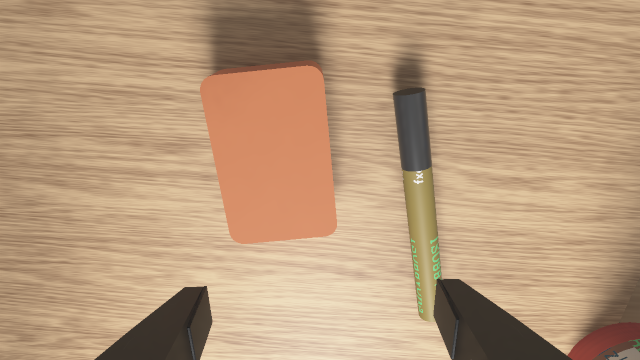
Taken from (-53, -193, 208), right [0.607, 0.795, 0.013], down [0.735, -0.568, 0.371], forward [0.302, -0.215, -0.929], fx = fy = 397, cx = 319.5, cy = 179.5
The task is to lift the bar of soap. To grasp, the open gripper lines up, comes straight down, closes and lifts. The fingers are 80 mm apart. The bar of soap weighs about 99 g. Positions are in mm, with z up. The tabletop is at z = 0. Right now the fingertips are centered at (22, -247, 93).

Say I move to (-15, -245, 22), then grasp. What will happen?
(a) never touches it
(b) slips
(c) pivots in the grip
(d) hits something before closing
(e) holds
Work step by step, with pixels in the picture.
Open fingertips: (194, 159) and (357, 154)
Their height above the table: 22 mm
Way in: clear.
The fingers overlap it by 3 mm from their tips.
Width at the pads: 56 mm
Once gripped, the pads press on it head-on.
Weight: about 99 g
Center of mass: (275, 154), 2 mm horizontally from the middle of where it's gripped
The pads can hold that.
Answer: e

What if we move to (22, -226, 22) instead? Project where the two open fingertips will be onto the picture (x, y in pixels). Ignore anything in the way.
(274, 191) and (430, 186)

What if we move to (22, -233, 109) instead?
(230, 316) and (488, 308)

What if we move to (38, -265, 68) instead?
(217, 311) and (401, 305)

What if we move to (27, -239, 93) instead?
(234, 302) and (459, 295)

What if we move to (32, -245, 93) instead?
(232, 320) and (452, 314)

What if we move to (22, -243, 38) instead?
(242, 225) and (408, 220)
